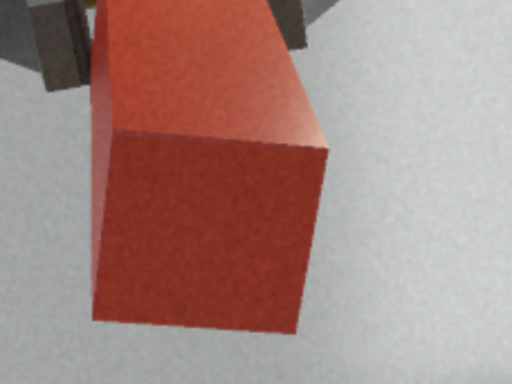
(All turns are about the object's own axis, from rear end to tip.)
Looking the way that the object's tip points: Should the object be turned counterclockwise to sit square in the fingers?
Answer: no

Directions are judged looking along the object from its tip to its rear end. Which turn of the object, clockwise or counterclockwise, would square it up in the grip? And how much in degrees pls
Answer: counterclockwise, 16°
